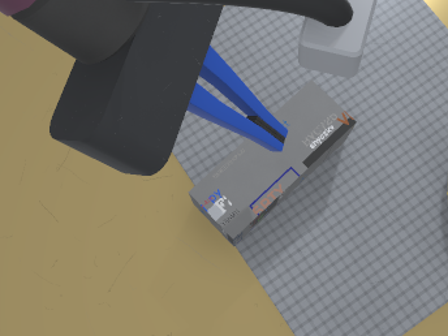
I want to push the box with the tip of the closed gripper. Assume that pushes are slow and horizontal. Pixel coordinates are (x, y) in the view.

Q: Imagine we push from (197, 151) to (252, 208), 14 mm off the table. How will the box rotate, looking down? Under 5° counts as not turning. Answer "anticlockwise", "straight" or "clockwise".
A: anticlockwise
